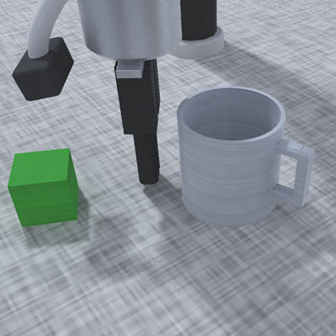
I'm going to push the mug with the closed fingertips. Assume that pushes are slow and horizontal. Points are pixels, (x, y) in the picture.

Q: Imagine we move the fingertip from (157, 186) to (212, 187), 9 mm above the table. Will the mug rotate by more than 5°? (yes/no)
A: no
